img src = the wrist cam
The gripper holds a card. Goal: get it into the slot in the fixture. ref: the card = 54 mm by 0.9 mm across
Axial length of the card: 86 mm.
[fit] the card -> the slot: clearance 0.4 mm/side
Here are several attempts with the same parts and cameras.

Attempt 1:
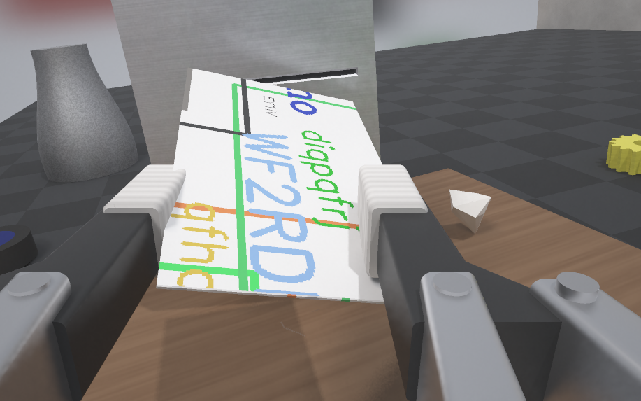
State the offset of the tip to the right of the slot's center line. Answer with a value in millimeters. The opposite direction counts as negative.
0.0

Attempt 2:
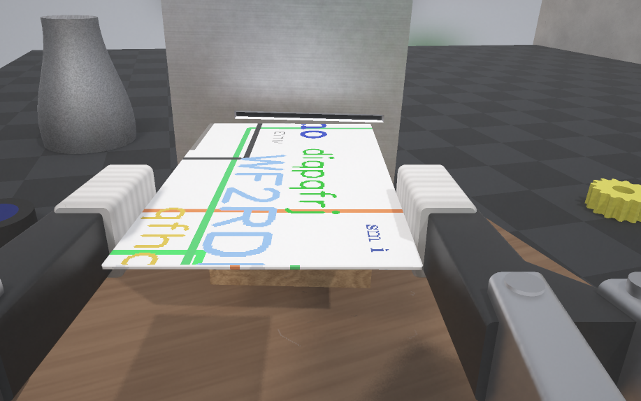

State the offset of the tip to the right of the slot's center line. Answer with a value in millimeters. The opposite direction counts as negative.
-6.4

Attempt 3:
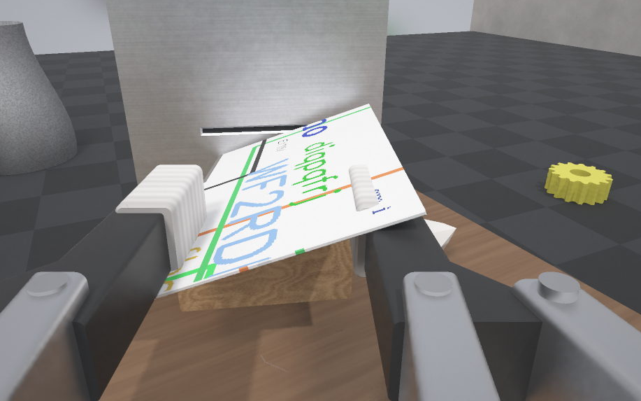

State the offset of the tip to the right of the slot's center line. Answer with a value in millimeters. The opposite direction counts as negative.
+2.9

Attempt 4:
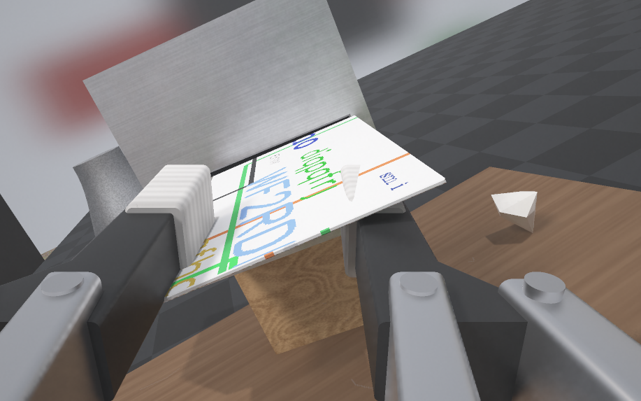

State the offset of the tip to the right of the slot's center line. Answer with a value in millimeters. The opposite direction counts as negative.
+2.2

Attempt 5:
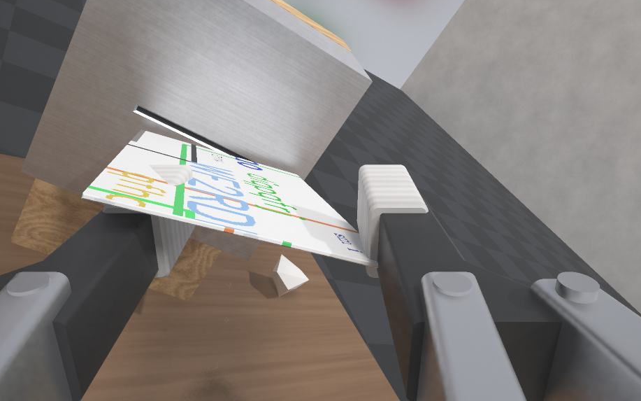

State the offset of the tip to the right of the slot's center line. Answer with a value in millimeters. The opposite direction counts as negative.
+2.9
